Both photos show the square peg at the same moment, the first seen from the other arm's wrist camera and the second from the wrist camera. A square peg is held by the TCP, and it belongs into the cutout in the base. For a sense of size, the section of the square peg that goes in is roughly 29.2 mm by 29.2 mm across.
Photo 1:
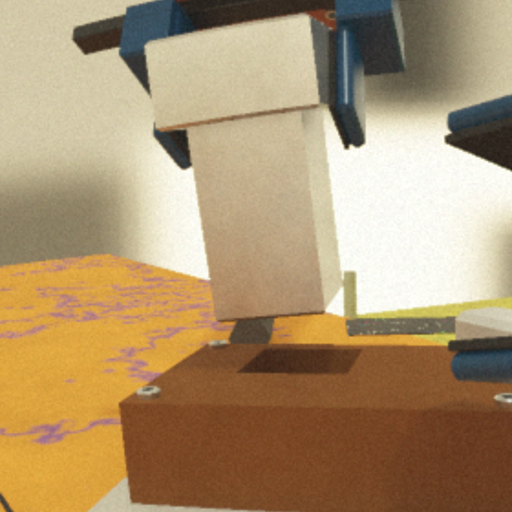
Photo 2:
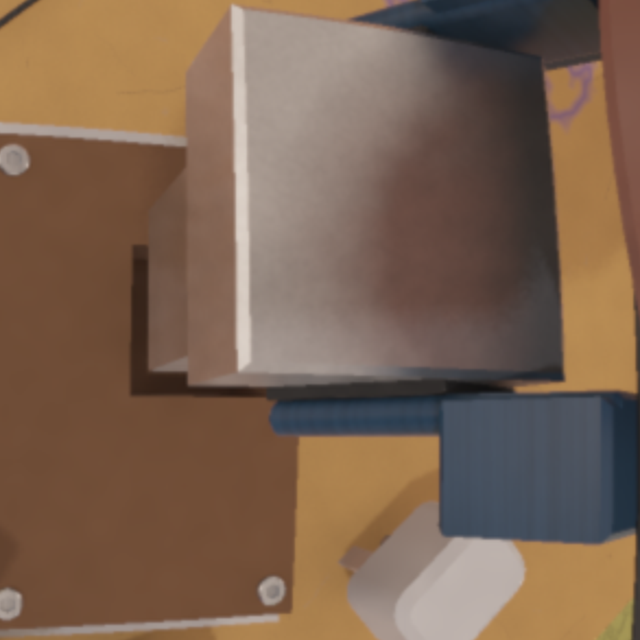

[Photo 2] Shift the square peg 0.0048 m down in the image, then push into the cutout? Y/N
No. Tilt the square peg's back end 5 degrees down in the image and 4 degrees away from the camera, pivoting on its leading end. Then make that move, and push it straight in.
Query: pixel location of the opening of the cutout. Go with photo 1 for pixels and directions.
[302, 360]
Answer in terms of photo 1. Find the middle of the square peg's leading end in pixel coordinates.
[282, 305]
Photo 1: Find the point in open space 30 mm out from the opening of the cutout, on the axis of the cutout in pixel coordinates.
[298, 252]
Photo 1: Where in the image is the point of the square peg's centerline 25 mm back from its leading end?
[270, 215]
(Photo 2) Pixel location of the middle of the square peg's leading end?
[226, 293]
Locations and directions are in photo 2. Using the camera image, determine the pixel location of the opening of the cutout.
[202, 322]
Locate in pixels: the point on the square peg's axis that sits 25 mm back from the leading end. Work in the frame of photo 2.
[270, 269]
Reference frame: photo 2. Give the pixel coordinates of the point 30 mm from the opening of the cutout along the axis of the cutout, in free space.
[262, 315]
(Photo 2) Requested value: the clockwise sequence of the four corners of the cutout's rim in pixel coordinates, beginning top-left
[132, 244], [272, 253], [269, 398], [129, 396]
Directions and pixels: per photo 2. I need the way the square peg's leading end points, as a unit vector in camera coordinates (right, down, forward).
[-0.20, 0.00, 0.98]
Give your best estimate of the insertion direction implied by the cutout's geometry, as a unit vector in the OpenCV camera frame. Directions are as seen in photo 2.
[-0.28, -0.08, 0.96]
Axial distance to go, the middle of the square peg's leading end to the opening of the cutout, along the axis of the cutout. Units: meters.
0.0157 m
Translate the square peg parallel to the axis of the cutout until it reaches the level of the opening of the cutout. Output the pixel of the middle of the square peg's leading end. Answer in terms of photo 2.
[197, 298]
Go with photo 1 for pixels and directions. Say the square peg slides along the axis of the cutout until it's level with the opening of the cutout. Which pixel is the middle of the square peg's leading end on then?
[285, 361]
